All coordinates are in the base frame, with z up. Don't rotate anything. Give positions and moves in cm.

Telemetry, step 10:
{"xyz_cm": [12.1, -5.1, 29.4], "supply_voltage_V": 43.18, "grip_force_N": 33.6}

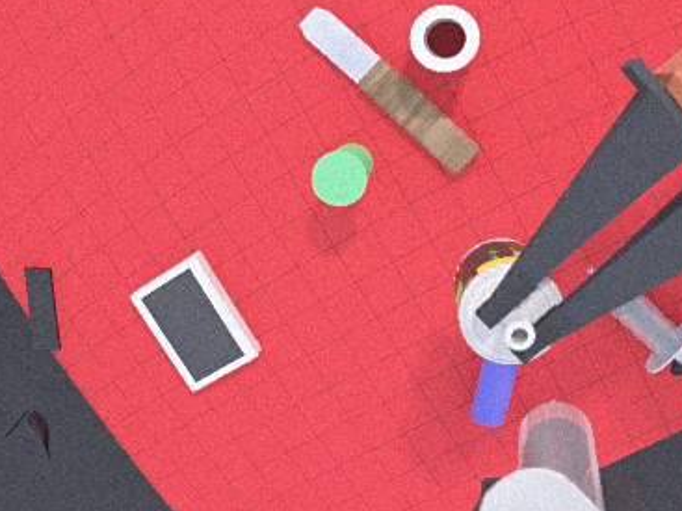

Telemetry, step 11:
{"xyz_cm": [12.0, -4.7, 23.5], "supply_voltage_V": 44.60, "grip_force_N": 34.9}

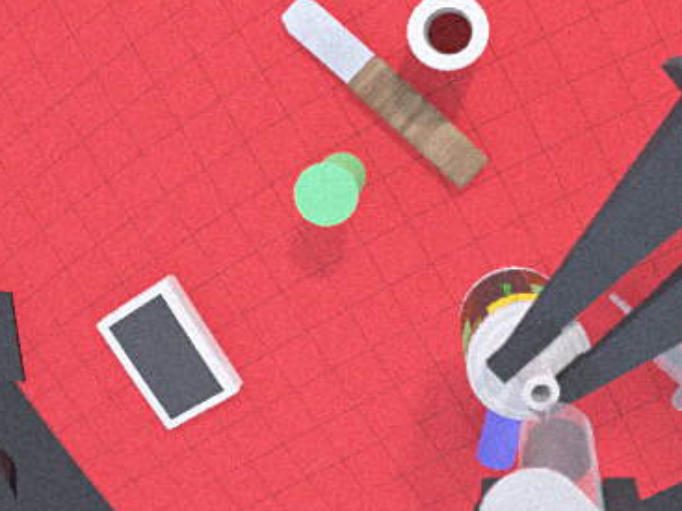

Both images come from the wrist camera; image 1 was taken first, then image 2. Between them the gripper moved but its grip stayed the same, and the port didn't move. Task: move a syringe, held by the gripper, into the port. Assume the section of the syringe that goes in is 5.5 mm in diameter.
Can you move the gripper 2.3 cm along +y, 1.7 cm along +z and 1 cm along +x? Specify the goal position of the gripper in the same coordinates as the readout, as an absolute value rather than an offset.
[13.0, -2.4, 25.2]

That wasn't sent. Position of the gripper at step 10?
[12.1, -5.1, 29.4]
